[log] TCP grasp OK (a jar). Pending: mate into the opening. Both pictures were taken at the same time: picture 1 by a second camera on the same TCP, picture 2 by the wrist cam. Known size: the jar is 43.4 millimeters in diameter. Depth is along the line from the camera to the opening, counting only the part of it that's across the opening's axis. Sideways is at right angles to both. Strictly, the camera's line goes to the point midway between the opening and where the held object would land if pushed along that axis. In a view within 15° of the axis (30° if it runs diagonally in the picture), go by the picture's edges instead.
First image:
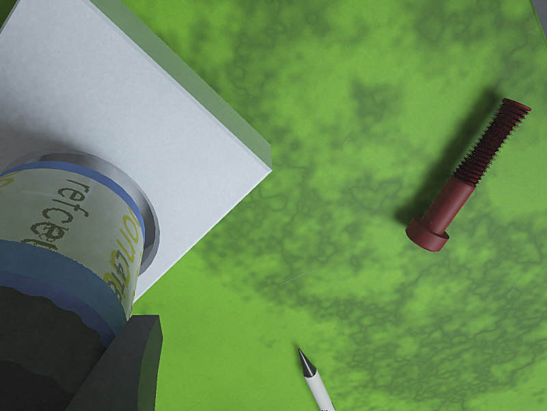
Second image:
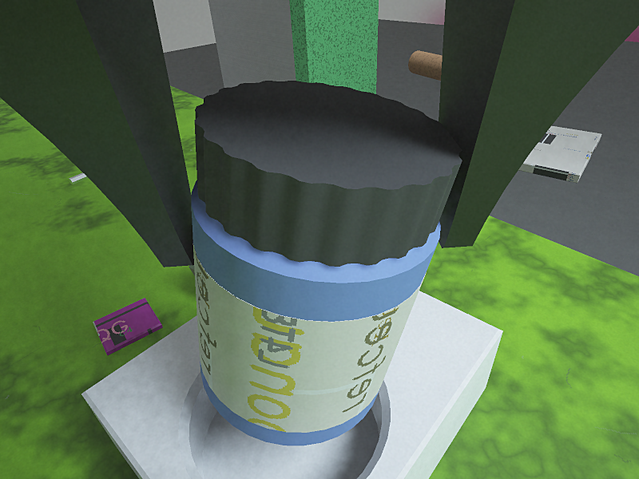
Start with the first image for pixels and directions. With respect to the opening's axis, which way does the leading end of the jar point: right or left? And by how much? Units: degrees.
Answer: 9 degrees left

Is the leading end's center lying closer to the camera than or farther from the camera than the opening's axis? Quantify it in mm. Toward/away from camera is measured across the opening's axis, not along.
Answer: 5 mm closer

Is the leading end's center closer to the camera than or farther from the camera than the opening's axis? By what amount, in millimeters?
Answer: 5 mm closer
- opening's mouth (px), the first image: (78, 226)
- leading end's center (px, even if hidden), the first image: (67, 228)
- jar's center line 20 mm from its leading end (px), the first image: (43, 271)
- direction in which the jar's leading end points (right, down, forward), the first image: [-0.21, -0.46, 0.86]
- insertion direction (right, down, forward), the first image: [-0.03, -0.44, 0.90]
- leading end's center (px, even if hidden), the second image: (292, 361)
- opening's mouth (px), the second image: (285, 403)
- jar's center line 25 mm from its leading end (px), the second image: (304, 287)
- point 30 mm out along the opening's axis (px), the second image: (270, 319)
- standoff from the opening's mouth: 10 mm
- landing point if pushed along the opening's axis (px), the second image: (295, 385)
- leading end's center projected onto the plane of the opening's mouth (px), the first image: (83, 212)

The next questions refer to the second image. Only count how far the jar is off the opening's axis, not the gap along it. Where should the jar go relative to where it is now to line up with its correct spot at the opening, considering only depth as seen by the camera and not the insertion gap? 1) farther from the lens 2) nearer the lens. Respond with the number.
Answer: 2

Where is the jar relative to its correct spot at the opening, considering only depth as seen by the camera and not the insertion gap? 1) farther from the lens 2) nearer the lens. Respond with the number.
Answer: 1
